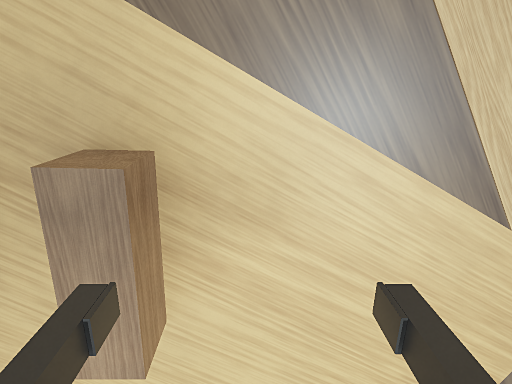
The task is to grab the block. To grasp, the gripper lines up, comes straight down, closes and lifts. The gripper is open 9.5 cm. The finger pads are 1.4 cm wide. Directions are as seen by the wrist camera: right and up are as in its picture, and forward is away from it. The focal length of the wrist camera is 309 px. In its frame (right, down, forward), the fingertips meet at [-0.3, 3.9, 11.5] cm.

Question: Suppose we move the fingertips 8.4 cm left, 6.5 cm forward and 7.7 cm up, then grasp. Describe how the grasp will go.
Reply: The fingers miss it, and close on air.
